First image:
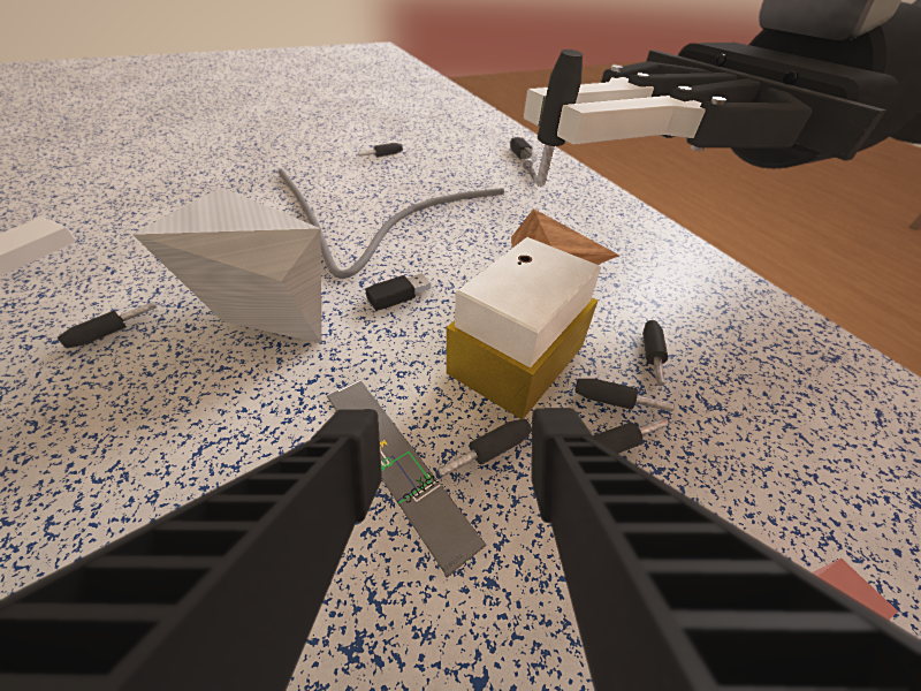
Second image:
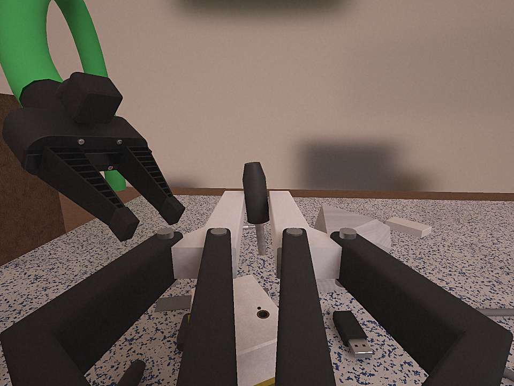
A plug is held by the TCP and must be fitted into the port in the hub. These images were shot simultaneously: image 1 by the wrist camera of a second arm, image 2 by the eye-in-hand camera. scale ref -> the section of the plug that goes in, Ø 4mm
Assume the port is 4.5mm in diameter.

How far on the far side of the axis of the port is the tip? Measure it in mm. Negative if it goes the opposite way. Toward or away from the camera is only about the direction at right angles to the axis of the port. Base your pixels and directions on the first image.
0.4
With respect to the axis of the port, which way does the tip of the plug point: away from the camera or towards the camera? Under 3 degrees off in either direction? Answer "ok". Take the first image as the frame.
Away
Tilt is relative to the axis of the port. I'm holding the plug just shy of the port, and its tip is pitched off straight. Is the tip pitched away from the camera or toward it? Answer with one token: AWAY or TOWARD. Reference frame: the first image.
AWAY
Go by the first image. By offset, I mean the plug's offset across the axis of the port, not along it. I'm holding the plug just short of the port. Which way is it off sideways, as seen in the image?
Right.
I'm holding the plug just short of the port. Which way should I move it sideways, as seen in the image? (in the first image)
Left.
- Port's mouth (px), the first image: [525, 258]
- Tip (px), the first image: [540, 184]
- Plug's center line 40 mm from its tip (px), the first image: [567, 71]
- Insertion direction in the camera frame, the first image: [-0.02, 0.70, 0.72]
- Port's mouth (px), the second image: [263, 314]
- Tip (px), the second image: [262, 254]
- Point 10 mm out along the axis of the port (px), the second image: [263, 297]
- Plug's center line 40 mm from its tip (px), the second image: [253, 174]
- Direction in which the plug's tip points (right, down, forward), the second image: [0.11, 0.96, 0.24]
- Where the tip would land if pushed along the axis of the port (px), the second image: [262, 315]
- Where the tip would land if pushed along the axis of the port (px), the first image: [528, 258]
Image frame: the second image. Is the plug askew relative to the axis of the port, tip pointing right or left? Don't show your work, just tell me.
Right
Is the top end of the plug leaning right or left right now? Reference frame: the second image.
Left
